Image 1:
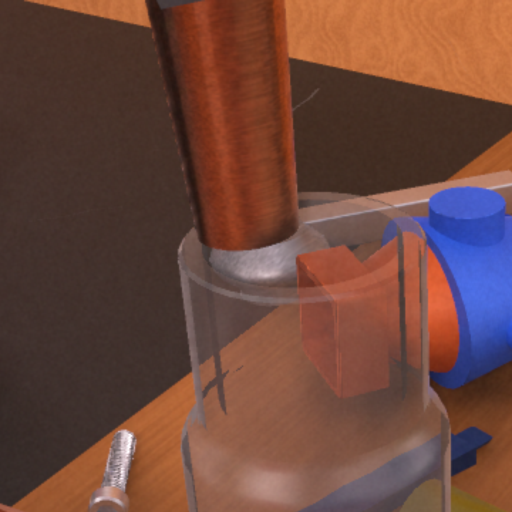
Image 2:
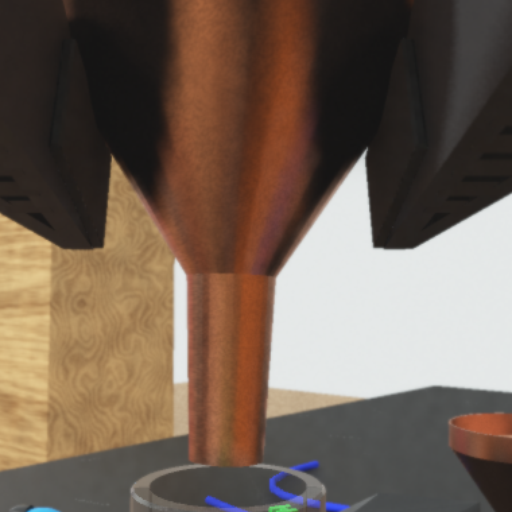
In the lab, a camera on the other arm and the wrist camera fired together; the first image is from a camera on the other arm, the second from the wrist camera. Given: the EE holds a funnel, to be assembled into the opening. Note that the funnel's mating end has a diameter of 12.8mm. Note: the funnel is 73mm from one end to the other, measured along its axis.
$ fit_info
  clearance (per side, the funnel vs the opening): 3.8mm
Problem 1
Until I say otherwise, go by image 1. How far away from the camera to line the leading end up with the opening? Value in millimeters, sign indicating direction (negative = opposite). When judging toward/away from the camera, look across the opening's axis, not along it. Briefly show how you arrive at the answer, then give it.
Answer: Image 1: leading end at [248, 228], opening at [302, 240]
Image 2: leading end at [226, 459], opening at [228, 484]
Let g be the gap along the axis, d the offset away from image 1's camera, and s the offset to the right in image 1
s ≈ -5.3 mm
In image 1 it looks 1.5 mm out along the axis: 0.9 g + 0.43 d + 0.01 s = 1.5
In image 2 it looks -0.3 mm across the axis (right is positive): 1.0 d - 0.02 s = -0.3
Solving: g = 1.9 mm, d = -0.4 mm
Final answer: 0.4

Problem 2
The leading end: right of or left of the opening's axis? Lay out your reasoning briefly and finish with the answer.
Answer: Leading end at [248, 228], opening at [302, 240]
Gap along the axis ≈ 2.0 mm
Pushed straight in, it lands at [250, 246]
Its miss has a component of 53.2 px left
Scale that way ≈ 9.97 px/mm
Offset = 53.2 / 9.97 = 5.3 mm
Final answer: Left

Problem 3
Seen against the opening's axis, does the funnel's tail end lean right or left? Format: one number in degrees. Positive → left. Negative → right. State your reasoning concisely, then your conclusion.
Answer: Leading end at [248, 228]
20 mm back along its center line: [220, 30]
If it were straight, that would be at [230, 31]
The difference has a component of 9.7 px left
At about 10.94 px/mm, that's 9.7 / 10.94 = 0.9 mm
Its tail end leans asin(0.9 / 20) = 3° that way, so its leading end points right
Final answer: 3

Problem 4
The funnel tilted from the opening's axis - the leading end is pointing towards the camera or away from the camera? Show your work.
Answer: If it were straight, the funnel would be seen about 65° from end-on
It's seen about 67° from end-on
Its tail end leans 67 - 65 = 2° away from the camera, so its leading end points towards the camera
Final answer: Towards
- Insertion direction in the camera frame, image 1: [0.02, 0.86, 0.52]
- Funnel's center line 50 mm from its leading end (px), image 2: [236, 107]
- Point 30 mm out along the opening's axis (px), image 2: [228, 253]
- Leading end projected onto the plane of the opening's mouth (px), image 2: [226, 474]

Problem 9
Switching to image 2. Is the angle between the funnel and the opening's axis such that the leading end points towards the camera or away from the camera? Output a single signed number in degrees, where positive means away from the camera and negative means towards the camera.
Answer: -3

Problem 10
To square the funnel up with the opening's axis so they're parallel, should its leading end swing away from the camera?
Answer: Yes
